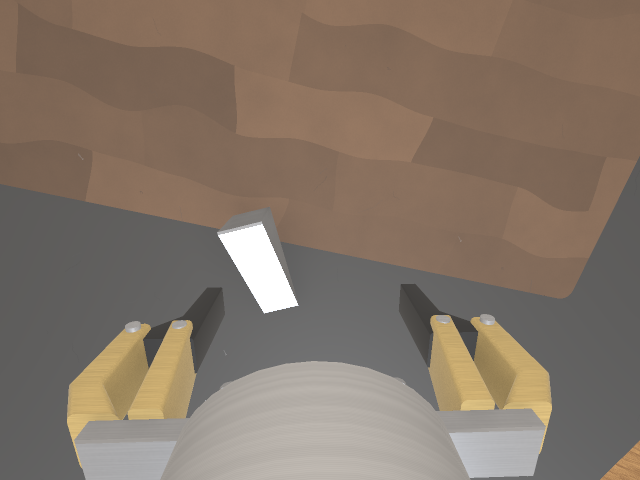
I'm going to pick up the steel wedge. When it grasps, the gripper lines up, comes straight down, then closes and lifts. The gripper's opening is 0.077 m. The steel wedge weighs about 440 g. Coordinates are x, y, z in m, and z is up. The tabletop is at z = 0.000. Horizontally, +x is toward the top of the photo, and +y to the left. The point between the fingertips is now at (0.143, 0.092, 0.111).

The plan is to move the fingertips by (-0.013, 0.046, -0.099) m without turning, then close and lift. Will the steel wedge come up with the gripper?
Yes

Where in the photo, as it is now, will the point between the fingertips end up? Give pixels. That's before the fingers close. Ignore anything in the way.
(248, 252)

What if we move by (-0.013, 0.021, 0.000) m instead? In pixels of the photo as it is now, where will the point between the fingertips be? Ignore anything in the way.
(266, 326)

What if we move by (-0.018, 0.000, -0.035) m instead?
(312, 298)

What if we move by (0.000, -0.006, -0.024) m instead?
(324, 277)

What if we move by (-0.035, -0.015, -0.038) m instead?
(338, 322)
